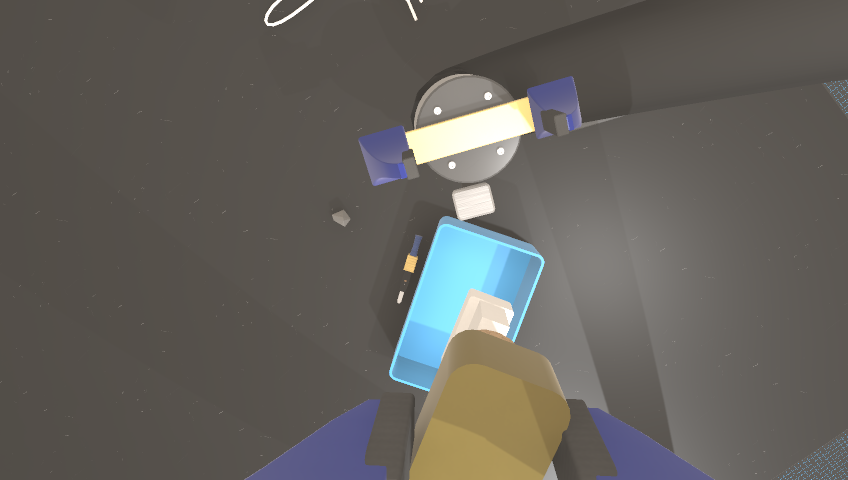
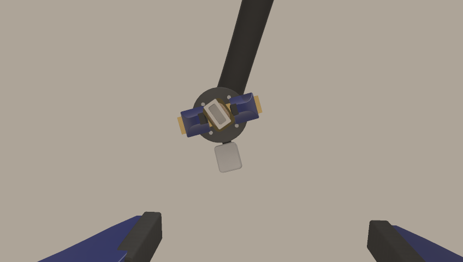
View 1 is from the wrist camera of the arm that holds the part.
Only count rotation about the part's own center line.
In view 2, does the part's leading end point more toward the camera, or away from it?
toward
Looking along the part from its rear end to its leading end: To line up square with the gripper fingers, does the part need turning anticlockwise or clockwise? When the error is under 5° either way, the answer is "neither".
anticlockwise
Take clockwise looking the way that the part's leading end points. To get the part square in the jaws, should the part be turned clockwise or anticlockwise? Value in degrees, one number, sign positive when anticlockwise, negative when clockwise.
20
